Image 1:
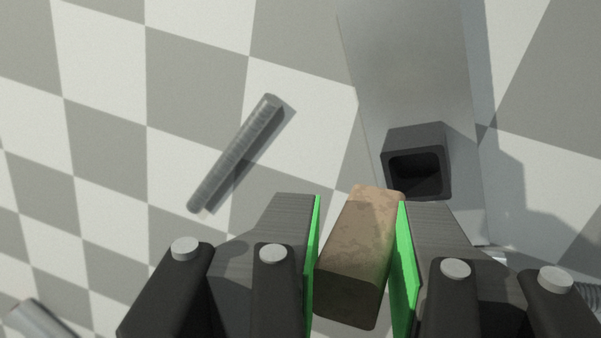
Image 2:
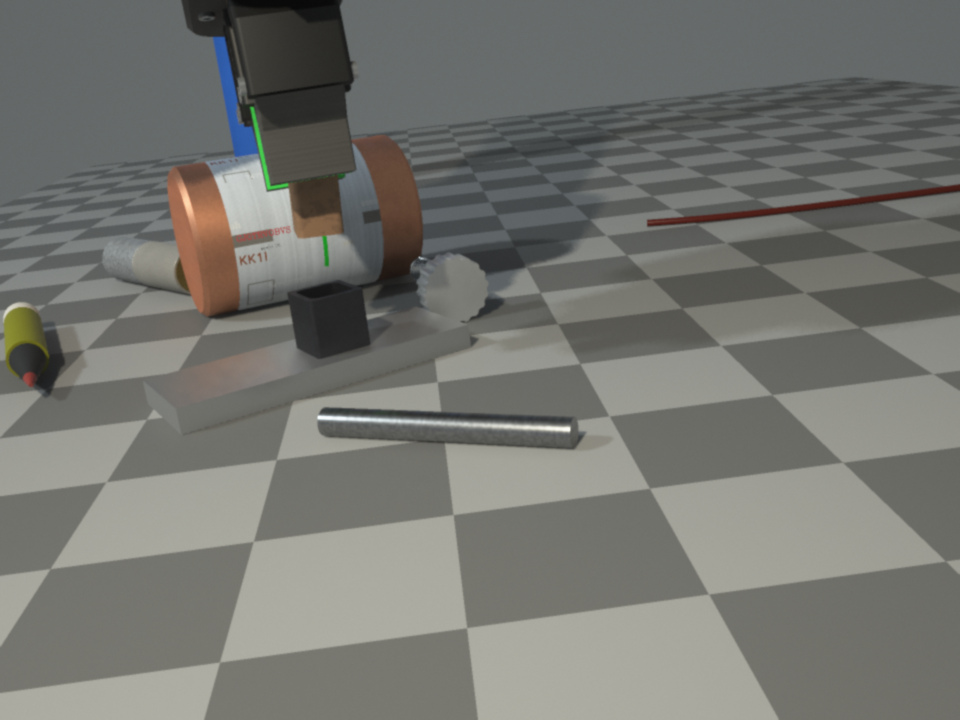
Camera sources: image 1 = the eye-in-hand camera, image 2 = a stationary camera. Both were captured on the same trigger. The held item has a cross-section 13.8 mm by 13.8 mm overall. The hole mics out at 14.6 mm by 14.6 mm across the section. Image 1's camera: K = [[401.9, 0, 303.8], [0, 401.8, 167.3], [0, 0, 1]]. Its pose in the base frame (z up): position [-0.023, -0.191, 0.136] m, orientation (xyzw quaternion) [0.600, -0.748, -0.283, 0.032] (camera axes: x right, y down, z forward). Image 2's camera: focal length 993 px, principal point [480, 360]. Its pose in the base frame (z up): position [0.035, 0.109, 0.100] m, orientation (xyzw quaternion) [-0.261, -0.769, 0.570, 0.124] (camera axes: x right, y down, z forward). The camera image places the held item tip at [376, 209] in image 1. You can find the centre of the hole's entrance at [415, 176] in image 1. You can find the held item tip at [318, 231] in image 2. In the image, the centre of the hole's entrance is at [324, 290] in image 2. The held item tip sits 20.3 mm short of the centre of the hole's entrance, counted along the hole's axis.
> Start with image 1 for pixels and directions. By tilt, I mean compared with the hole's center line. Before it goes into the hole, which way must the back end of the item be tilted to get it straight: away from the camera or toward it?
The back end must be tilted 2° toward the camera.

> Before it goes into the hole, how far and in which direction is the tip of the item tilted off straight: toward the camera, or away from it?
2° toward the camera

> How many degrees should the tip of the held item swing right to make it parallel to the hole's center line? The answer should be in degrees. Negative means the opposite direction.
-4

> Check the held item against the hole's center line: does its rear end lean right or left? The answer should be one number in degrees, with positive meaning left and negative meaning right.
4

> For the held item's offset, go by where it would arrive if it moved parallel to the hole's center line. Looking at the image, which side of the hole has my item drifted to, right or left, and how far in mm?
Left, 8.7 mm

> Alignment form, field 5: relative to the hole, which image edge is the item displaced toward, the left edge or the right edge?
Left edge

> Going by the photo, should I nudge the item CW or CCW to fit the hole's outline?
Nudge it 17° CCW.

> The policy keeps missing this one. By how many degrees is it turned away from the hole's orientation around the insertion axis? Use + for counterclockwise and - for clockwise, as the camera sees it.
-17°
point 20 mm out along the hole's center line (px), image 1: [411, 213]
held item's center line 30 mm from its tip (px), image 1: [345, 292]
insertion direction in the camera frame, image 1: [0.29, -0.46, 0.84]
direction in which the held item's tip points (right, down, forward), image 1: [0.36, -0.48, 0.80]
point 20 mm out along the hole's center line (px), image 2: [314, 227]
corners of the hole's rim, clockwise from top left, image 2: [293, 292], [335, 281], [355, 288], [312, 299]
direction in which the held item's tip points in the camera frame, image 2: [0.06, 0.93, 0.37]
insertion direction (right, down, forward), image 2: [0.11, 0.94, 0.32]
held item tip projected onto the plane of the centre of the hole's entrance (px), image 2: [329, 296]
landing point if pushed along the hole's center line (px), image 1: [386, 172]

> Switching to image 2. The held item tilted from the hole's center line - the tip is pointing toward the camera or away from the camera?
away

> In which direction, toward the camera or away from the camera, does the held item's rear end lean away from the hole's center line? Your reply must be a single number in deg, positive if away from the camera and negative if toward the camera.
-4
